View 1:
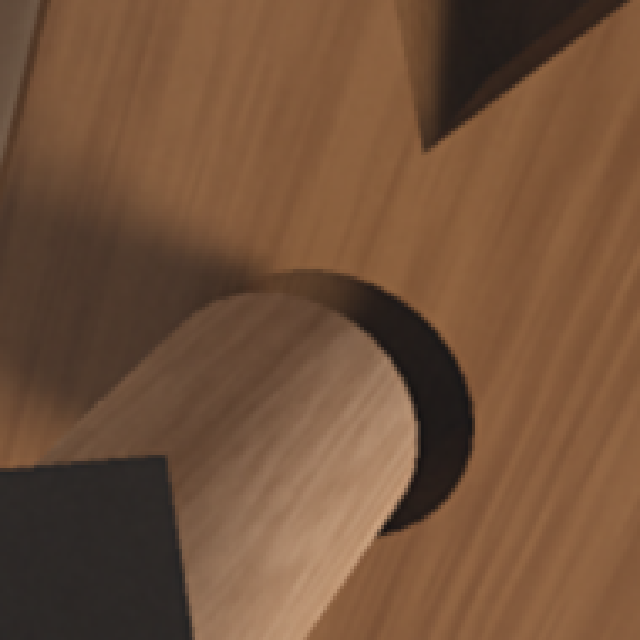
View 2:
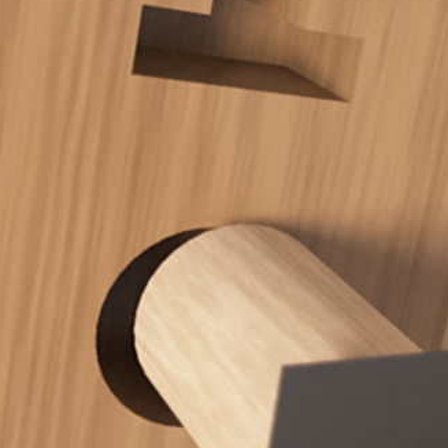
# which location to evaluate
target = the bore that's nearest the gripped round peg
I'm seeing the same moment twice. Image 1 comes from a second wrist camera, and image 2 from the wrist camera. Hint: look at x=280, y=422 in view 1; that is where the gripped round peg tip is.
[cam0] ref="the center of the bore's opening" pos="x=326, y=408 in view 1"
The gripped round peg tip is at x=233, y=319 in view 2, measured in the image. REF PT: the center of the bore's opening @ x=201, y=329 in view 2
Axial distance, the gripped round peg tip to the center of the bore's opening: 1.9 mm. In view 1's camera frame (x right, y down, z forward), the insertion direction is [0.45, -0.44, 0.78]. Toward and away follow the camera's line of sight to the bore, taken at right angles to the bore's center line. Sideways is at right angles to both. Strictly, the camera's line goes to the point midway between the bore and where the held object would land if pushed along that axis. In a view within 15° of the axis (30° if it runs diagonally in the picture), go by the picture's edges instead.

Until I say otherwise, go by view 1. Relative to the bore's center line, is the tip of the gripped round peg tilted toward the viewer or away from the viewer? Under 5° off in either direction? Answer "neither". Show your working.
If it were straight, the gripped round peg would be seen about 34° from end-on
It's seen about 32° from end-on
Its tail end leans 34 - 32 = 2° toward the viewer, so its tip points away from the viewer
Final answer: neither
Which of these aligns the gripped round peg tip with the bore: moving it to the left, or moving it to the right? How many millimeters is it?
Right, 2.4 mm
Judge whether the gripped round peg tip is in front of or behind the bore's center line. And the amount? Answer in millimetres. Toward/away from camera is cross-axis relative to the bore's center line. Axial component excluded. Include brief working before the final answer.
View 1: tip at x=280, y=422, bore at x=326, y=408
View 2: tip at x=233, y=319, bore at x=201, y=329
Let g be the gap along the axis, d the offset away from view 1's camera, and s the offset to the right in view 1
s ≈ -2.4 mm
In view 1 it looks 3.4 mm out along the axis: 0.54 g + 0.84 d + 0.01 s = 3.4
In view 2 it looks 1.6 mm out along the axis: 0.49 g - 0.41 d - 0.77 s = 1.6
Solving: g = 1.9 mm, d = 2.9 mm
Final answer: Behind, 2.9 mm
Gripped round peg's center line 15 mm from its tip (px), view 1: x=216, y=497
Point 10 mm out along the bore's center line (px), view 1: x=287, y=460
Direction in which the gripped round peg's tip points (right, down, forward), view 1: [0.46, -0.40, 0.79]
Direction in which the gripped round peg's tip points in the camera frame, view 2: [-0.46, -0.39, 0.80]
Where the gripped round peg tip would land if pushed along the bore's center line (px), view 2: x=228, y=313
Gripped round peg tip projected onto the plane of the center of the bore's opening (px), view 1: x=287, y=413
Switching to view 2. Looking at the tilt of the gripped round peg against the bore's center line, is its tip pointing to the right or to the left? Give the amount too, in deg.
0°
